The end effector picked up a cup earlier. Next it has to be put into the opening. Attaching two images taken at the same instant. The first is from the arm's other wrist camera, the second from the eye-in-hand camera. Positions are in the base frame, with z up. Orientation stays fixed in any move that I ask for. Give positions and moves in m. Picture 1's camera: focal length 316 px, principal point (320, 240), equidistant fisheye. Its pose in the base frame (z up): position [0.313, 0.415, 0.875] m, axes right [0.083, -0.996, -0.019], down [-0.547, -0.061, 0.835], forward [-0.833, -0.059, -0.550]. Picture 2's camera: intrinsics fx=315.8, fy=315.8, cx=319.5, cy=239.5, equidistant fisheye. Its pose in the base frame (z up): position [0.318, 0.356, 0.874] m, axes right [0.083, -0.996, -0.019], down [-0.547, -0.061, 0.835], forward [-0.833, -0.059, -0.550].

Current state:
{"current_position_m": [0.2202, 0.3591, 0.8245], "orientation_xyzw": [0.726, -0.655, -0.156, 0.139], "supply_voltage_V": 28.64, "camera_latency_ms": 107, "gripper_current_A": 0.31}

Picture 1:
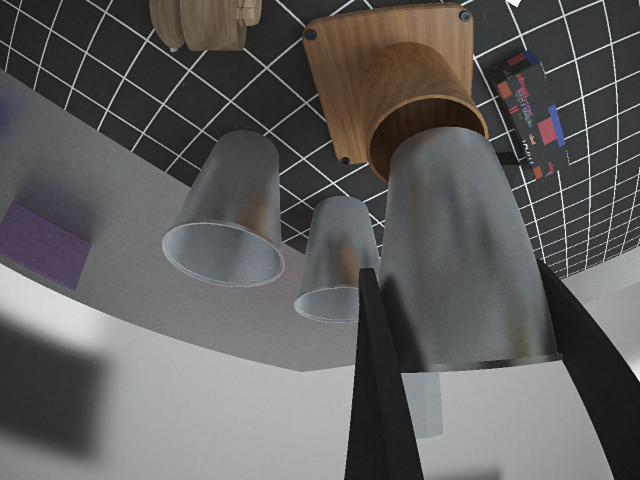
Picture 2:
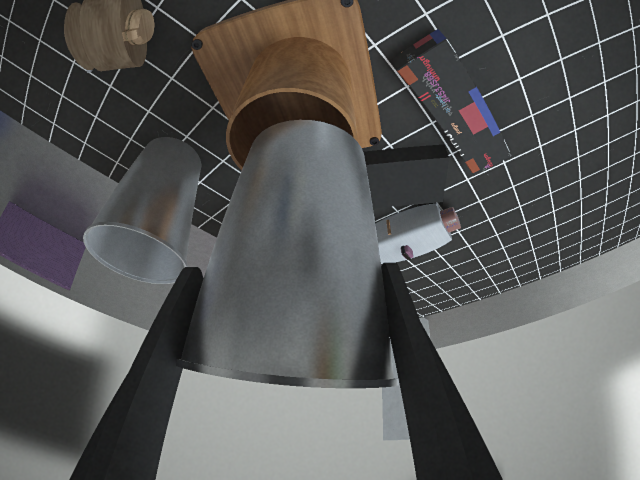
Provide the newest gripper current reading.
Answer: 0.31 A

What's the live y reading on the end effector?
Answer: 0.3591 m

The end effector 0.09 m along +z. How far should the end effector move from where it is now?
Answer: [0.0000, 0.0000, 0.0900]

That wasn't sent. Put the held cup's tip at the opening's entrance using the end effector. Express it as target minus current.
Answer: [0.0038, 0.0072, -0.0043]
